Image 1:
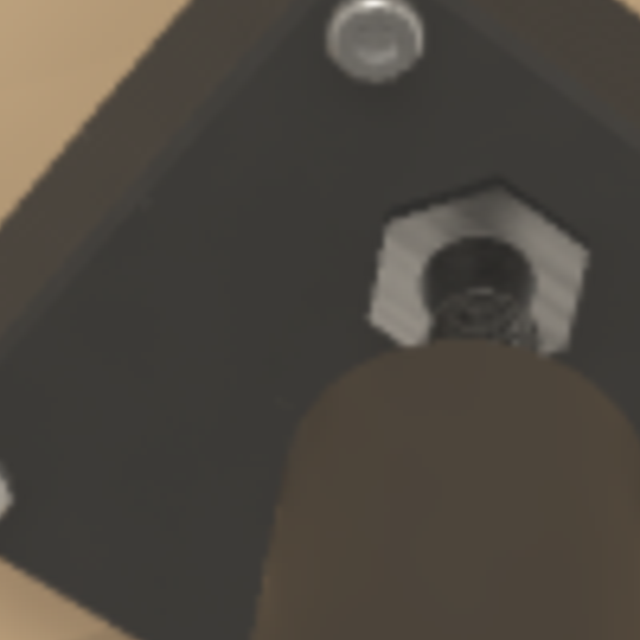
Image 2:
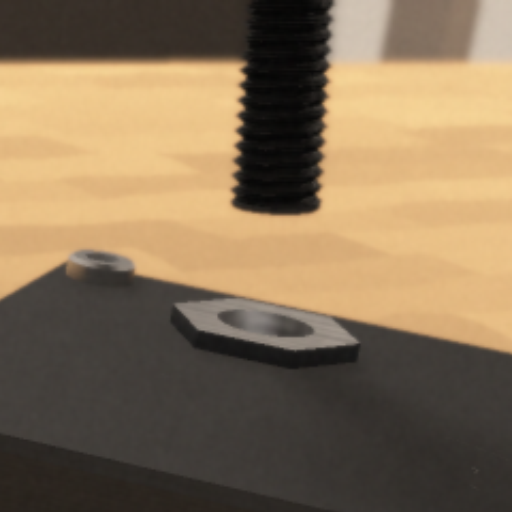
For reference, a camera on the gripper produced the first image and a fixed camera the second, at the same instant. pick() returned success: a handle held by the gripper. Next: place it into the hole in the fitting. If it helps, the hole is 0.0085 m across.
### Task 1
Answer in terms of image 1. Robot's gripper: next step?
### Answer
Swing the handle's back end 5° right and 4° away from the camera, pivoting on its tip. Move the handle 1.9 mm away from the camera. Then push it straight in.
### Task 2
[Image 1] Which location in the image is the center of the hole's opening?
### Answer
[477, 286]
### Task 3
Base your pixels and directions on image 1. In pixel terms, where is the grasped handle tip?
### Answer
[483, 337]
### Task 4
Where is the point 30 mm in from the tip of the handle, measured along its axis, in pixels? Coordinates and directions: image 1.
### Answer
[459, 589]
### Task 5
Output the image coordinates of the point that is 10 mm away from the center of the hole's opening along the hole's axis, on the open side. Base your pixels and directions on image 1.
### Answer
[483, 363]
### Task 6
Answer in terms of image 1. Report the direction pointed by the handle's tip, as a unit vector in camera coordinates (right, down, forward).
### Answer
[0.14, -0.65, 0.75]
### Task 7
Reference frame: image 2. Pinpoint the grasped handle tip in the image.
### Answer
[275, 207]
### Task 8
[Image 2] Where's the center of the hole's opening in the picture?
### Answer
[265, 323]
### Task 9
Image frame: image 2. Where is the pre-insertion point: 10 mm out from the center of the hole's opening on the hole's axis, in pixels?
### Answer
[286, 210]
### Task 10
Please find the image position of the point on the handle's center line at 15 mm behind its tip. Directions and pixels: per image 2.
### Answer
[288, 30]
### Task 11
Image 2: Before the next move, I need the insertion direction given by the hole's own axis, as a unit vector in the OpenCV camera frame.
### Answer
[-0.12, 0.93, 0.35]
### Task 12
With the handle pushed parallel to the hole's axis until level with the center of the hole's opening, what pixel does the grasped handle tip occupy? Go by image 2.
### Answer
[255, 317]
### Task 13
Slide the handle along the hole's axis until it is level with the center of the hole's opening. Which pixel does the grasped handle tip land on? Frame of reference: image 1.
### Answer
[477, 263]
